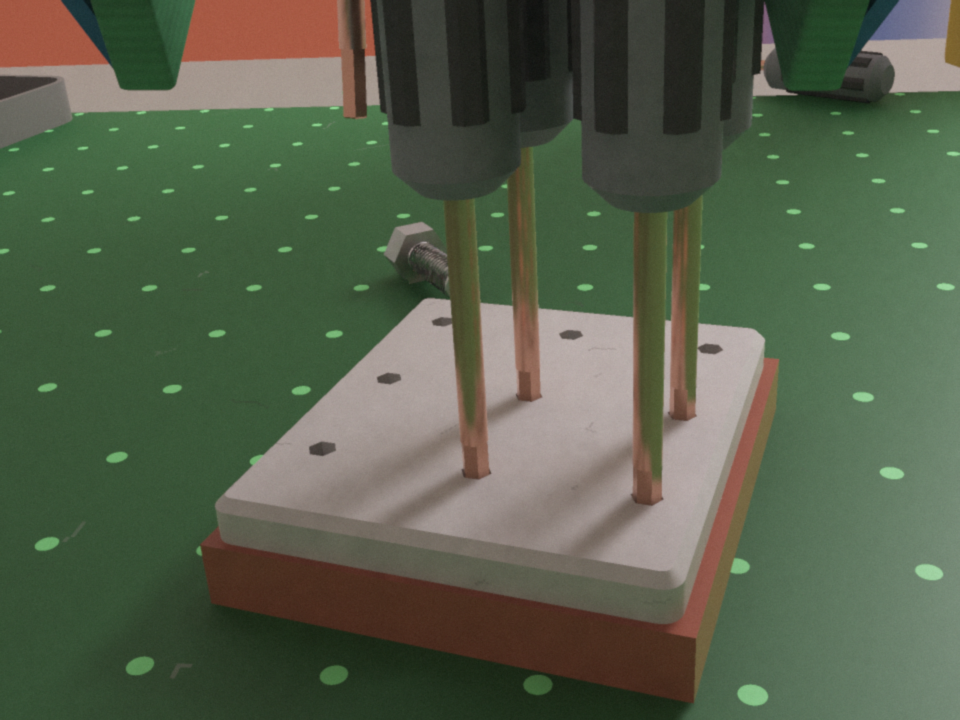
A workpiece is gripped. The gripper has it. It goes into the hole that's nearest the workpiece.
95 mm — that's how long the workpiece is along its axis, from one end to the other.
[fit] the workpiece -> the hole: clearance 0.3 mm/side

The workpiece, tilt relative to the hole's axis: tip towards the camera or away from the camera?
towards
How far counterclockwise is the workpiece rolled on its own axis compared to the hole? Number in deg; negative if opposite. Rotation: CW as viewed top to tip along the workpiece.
-2.0
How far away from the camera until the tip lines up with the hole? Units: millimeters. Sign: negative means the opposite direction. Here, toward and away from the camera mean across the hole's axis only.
2
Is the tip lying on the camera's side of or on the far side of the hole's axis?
camera's side
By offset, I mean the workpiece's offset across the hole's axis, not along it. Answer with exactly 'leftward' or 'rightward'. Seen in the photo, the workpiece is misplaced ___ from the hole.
leftward
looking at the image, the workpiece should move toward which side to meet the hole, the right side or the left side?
the right side
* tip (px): (355, 117)
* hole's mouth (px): (389, 378)
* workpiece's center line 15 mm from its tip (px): (351, 12)
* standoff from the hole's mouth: 45 mm
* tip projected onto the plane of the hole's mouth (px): (382, 384)
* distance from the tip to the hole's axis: 2 mm
